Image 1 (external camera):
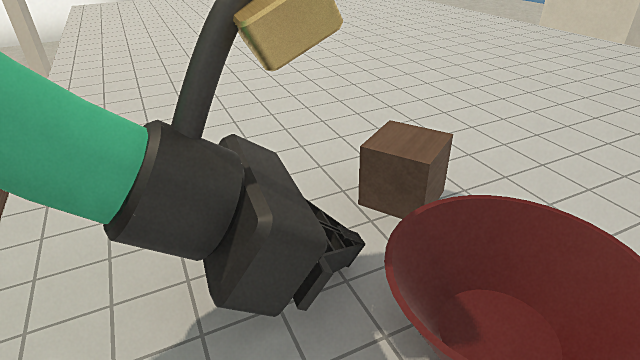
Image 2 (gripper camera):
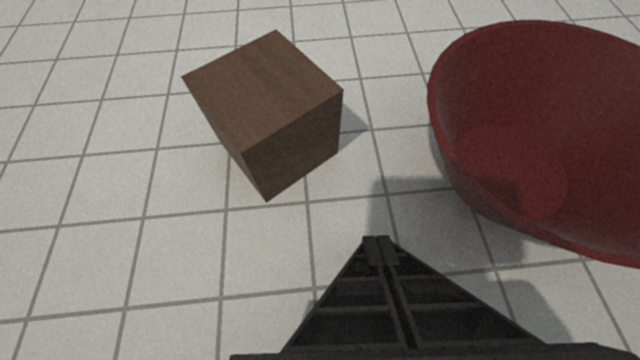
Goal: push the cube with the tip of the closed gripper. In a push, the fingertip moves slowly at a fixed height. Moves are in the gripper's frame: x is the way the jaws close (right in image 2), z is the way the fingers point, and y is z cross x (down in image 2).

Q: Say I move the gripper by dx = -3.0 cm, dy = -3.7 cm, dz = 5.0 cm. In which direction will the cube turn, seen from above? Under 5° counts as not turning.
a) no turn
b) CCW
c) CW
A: b

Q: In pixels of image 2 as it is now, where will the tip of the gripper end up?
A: [306, 138]

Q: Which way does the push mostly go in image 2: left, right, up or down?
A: up

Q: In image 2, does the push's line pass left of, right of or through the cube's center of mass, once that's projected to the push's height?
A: Right of it

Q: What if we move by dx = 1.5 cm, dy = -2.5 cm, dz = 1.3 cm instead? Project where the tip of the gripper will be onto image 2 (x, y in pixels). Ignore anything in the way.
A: [404, 186]

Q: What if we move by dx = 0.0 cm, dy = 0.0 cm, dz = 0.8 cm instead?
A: [369, 239]

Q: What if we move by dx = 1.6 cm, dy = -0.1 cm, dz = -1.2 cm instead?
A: [419, 269]

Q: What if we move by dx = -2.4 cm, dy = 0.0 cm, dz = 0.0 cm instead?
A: [320, 253]
